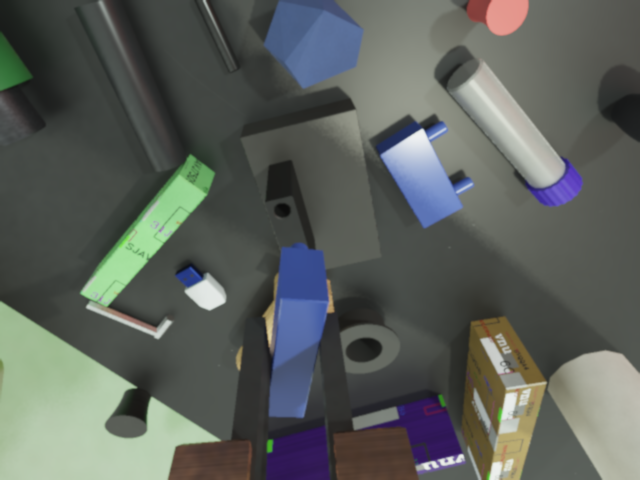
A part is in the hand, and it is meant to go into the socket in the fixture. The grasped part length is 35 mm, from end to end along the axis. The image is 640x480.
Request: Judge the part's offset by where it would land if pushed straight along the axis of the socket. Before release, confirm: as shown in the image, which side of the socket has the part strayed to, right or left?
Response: Left
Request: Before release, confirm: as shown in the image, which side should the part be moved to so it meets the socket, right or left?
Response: Right
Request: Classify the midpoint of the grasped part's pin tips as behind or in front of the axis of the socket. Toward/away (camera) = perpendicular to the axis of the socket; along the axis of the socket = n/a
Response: in front
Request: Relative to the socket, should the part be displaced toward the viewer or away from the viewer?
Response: Away from the viewer
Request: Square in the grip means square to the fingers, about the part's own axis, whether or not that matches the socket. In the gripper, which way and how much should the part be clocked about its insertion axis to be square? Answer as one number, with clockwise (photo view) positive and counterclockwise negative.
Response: -10°
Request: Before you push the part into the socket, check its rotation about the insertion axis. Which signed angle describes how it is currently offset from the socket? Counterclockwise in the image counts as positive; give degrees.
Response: -22°
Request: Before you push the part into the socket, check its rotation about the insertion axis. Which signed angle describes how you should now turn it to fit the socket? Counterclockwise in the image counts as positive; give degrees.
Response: +22°
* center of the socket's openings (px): [294, 247]
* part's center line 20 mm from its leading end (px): [293, 329]
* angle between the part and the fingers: 0°
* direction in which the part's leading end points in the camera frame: [-0.07, -0.56, 0.83]
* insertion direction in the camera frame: [-0.07, -0.56, 0.83]
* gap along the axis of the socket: 29 mm
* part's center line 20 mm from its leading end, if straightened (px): [293, 329]
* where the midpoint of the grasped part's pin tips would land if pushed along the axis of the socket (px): [292, 245]
